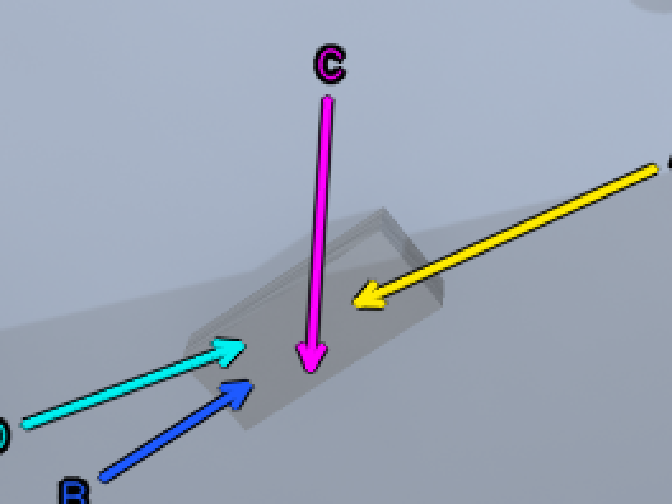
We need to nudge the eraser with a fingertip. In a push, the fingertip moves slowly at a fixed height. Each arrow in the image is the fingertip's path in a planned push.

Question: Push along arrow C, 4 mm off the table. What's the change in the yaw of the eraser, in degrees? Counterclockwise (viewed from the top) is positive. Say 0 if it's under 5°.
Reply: -35
